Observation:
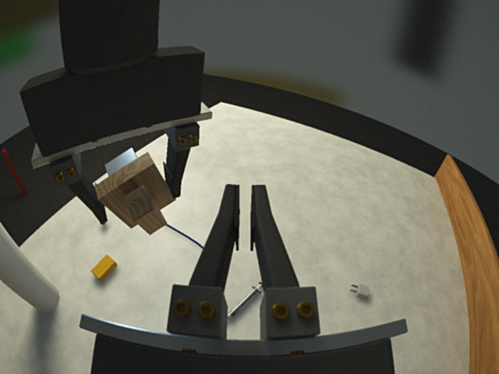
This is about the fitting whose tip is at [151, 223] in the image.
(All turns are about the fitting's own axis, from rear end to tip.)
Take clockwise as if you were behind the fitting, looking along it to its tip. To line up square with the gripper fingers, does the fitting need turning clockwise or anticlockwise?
Anticlockwise

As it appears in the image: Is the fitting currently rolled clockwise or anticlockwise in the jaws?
Anticlockwise

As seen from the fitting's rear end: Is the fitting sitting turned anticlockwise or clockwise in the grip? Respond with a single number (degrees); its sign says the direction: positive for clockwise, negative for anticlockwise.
16.7

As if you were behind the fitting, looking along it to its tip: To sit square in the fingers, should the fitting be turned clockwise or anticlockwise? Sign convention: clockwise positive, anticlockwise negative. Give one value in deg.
-16.7
